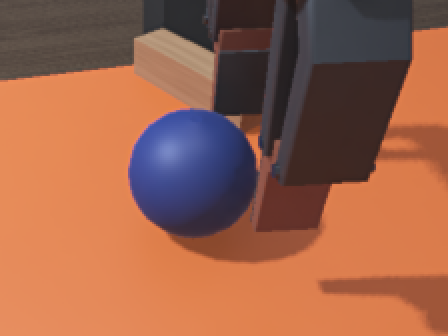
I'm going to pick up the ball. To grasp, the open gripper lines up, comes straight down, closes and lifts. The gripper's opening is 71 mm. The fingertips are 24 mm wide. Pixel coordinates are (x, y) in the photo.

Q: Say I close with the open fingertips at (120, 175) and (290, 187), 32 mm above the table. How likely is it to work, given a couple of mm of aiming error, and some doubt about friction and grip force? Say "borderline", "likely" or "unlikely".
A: likely
